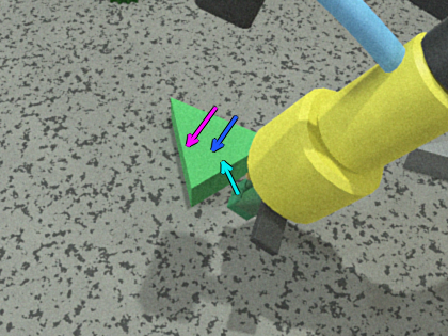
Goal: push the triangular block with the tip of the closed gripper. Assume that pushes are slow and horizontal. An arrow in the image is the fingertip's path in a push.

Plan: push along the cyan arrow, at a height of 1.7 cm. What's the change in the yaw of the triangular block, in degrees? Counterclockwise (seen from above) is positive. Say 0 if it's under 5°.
0
